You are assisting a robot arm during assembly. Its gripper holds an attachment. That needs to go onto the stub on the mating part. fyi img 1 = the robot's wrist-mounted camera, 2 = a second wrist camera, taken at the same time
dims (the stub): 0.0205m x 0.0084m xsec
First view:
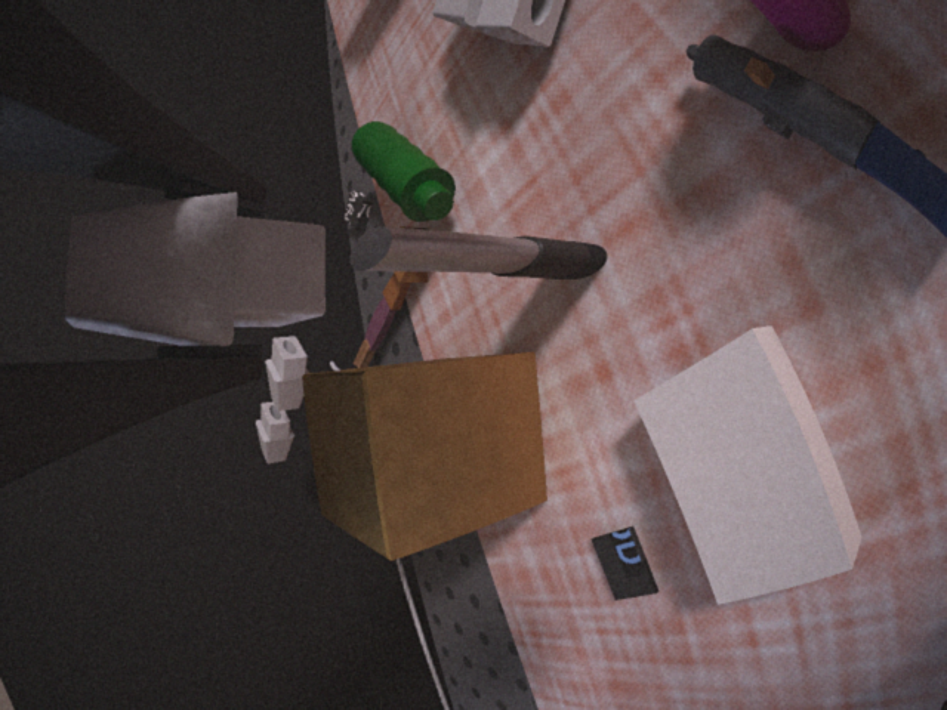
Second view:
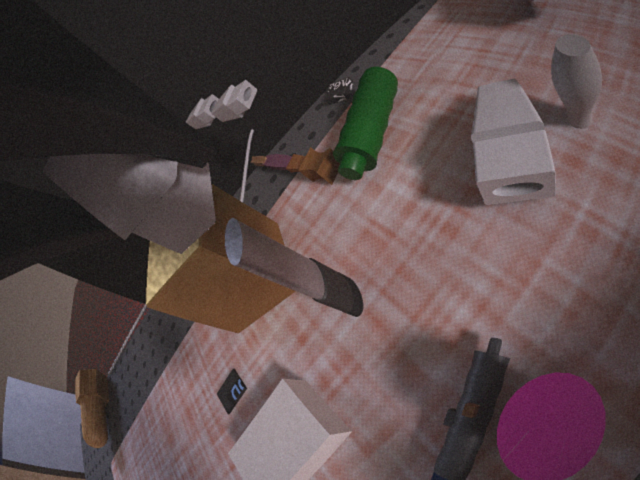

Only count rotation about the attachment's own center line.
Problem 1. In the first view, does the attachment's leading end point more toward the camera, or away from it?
away
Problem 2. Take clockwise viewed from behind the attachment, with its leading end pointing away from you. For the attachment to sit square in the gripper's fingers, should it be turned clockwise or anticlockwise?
clockwise
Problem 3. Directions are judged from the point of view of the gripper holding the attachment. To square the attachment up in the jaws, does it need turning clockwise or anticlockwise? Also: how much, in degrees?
clockwise, 2°
